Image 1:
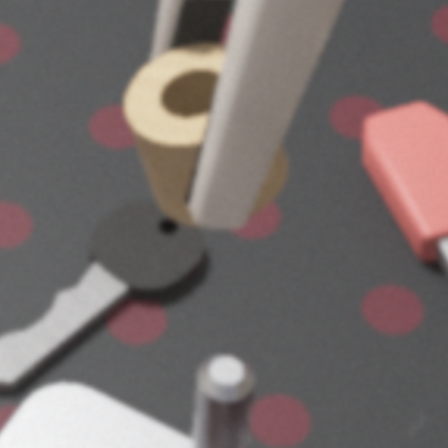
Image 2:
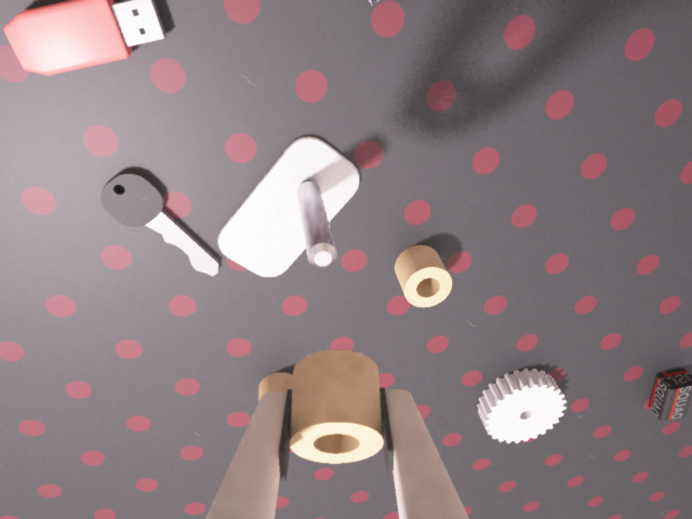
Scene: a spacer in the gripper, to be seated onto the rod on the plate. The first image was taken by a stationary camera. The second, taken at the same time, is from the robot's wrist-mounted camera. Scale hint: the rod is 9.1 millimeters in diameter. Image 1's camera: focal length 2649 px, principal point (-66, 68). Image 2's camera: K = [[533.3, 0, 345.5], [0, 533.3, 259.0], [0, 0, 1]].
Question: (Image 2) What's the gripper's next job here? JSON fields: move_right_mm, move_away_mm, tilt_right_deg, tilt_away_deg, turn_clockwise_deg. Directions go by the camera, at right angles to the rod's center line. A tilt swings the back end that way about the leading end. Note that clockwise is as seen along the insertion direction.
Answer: {"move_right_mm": 2.6, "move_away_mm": -2.5, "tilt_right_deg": 9, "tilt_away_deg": -13, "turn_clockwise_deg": 0}
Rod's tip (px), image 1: (226, 370)
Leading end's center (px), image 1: (220, 177)
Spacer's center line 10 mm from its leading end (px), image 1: (205, 130)
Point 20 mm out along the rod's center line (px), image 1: (233, 293)
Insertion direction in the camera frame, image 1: [0.03, 0.67, 0.74]
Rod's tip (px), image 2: (323, 258)
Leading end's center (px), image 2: (335, 372)
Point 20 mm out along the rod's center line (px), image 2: (331, 297)
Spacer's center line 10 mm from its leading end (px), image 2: (336, 411)
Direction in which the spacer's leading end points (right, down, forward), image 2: [-0.02, -0.73, 0.68]
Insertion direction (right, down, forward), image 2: [-0.15, -0.53, 0.83]
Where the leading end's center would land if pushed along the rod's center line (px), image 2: (315, 267)
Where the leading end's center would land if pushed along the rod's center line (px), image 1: (206, 361)
